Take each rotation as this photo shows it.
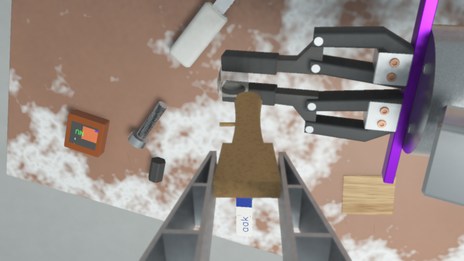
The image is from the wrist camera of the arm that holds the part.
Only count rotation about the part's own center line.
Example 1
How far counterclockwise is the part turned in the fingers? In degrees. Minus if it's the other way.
0.9
